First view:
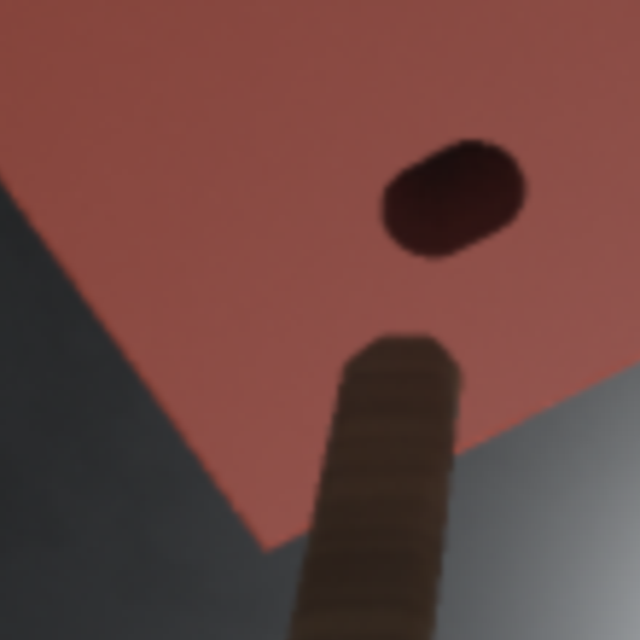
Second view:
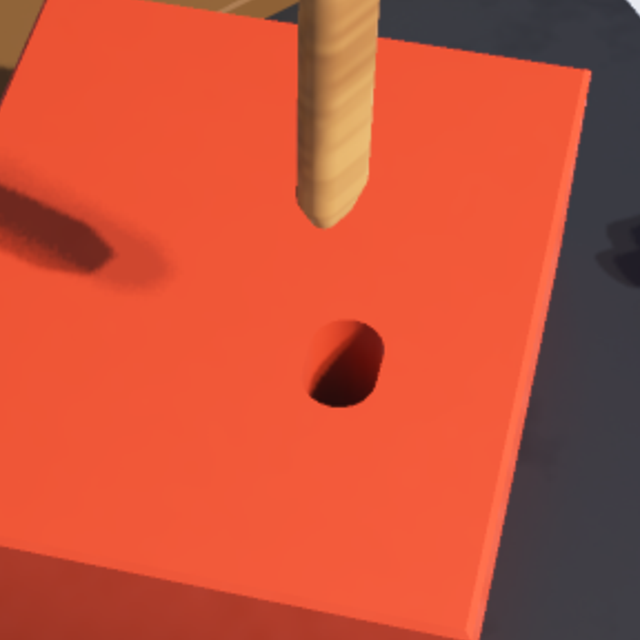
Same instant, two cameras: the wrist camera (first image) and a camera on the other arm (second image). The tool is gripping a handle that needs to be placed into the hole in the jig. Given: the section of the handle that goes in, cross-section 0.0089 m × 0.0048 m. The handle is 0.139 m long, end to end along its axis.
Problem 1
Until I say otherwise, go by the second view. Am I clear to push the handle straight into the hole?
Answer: No. Roll the handle 29.0 deg counterclockwise, as seen from its tail end. Then slide it straight in.
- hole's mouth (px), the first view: [453, 199]
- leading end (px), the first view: [405, 351]
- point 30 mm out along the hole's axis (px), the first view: [424, 368]
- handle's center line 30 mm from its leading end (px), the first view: [368, 587]
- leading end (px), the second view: [331, 211]
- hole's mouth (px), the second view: [343, 363]
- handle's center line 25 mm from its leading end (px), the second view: [337, 39]
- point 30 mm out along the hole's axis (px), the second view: [345, 198]
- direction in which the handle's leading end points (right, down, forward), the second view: [0.00, 0.52, 0.85]
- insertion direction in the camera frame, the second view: [0.02, 0.52, 0.85]
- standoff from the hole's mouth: 29 mm
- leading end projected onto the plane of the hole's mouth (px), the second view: [330, 367]
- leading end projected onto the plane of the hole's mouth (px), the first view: [435, 192]
